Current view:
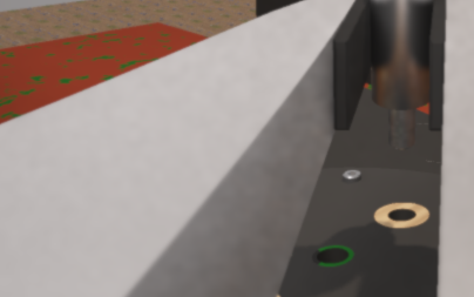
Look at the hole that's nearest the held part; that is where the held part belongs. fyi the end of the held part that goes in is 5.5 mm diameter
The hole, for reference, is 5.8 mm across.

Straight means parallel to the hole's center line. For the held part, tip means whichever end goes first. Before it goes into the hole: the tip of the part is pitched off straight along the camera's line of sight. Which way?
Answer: Away from the lens
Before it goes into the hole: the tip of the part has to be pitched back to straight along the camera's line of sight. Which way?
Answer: Toward the lens
